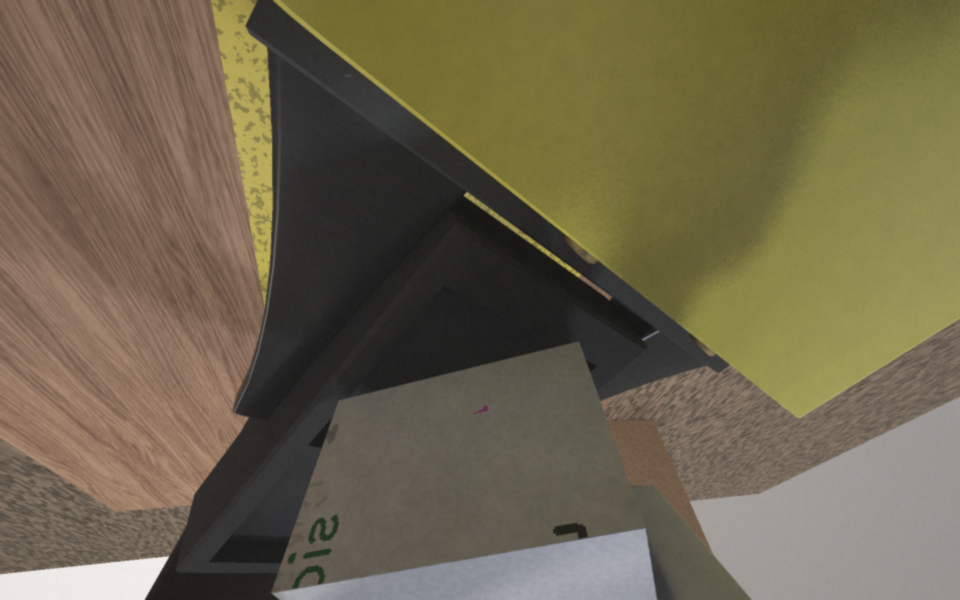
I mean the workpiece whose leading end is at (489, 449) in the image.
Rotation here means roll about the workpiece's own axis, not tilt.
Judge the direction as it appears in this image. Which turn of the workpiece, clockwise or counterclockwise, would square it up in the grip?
clockwise

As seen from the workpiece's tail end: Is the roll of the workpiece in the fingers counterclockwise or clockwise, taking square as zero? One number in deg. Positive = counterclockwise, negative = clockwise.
12

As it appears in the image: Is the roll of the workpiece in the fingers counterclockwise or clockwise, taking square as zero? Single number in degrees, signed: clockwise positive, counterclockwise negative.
-12
